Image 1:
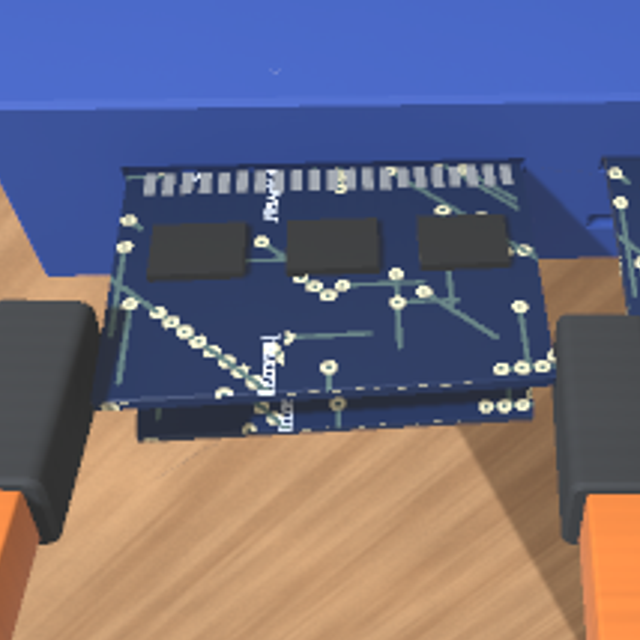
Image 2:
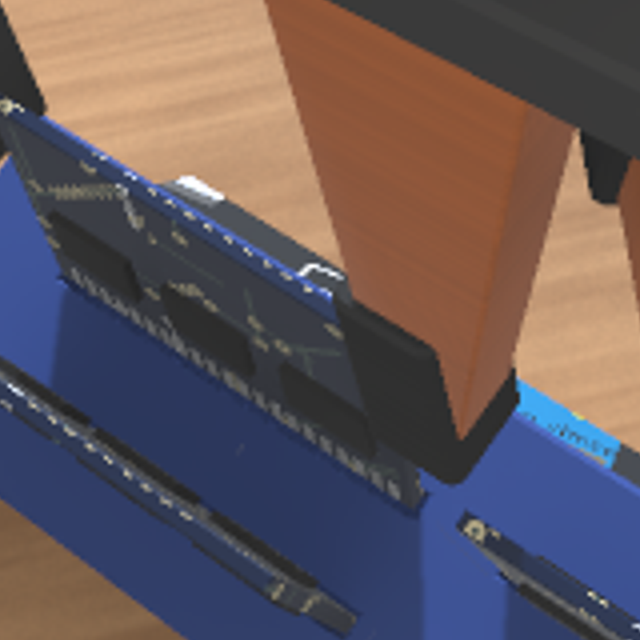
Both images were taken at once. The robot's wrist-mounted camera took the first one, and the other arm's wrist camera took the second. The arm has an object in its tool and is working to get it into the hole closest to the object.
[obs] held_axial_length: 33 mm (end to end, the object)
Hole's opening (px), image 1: (330, 170)
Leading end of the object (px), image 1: (329, 172)
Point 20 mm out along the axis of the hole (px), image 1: (332, 318)
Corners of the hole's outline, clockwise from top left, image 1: (122, 168), (525, 159), (524, 172), (127, 181)
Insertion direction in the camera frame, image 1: [-0.12, -0.87, 0.48]
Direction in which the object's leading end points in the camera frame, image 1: [-0.15, -0.73, 0.67]
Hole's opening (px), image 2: (234, 381)
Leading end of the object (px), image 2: (233, 380)
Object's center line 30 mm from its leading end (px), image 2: (187, 236)
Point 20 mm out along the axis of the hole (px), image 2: (173, 331)
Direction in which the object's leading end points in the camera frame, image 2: [0.08, 0.64, 0.77]
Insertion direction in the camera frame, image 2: [0.22, 0.47, 0.86]
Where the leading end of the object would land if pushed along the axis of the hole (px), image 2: (234, 381)
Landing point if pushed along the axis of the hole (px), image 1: (329, 170)
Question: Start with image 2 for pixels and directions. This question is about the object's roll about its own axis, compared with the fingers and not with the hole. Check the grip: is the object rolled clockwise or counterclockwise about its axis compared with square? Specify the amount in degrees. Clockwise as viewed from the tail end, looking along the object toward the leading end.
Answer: Counterclockwise, 1°
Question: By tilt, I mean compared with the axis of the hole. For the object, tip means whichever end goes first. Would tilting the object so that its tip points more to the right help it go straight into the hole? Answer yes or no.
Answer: yes
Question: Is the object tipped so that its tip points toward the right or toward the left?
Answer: Its tip points toward the left.
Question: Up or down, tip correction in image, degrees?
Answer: Up 11°
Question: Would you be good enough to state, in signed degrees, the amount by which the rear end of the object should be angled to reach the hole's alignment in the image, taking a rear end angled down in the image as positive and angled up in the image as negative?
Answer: +11°
